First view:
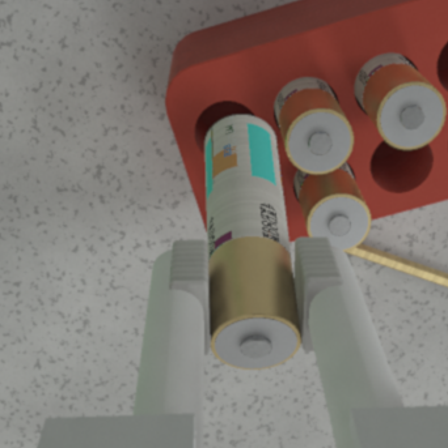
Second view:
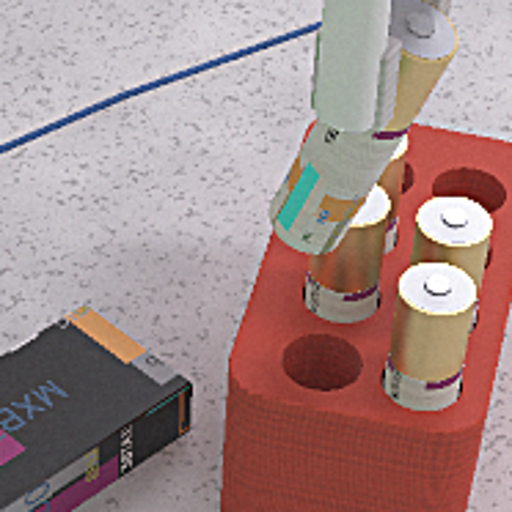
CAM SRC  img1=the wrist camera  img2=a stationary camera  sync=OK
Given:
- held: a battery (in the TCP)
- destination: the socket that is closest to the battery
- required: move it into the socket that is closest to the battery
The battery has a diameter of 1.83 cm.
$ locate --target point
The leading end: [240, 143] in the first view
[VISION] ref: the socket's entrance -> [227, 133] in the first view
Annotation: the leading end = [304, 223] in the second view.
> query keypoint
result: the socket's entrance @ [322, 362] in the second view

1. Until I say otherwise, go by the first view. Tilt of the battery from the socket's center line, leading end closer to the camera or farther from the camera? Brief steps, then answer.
If it were straight, the battery would be seen about 18° from end-on
It's seen about 37° from end-on
Its back end leans 37 - 18 = 19° farther from the camera, so its leading end points closer to the camera
=> Closer
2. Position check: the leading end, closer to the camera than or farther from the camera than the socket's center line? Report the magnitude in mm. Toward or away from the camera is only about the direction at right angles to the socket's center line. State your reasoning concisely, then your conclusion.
The first view: leading end at [240, 143], socket at [227, 133]
The second view: leading end at [304, 223], socket at [322, 362]
Let g be the gap along the axis, d the offset away from the first view's camera, and s the offset to the right in the first view
s ≈ 3.4 mm
In the first view it looks 2.9 mm out along the axis: 0.3 g + 0.95 d - 0.02 s = 2.9
In the second view it looks 31.5 mm out along the axis: 0.72 g - 0.21 d + 0.66 s = 31.5
Solving: g = 38.0 mm, d = -8.9 mm
=> Closer, 8.9 mm
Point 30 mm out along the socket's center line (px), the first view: [229, 167]
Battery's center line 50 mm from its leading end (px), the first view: [251, 288]
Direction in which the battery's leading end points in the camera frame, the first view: [-0.05, -0.75, 0.66]
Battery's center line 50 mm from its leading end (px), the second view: [390, 77]
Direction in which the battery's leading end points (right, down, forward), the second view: [-0.36, 0.47, 0.81]
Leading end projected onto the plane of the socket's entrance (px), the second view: [293, 342]
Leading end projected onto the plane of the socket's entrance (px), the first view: [235, 103]
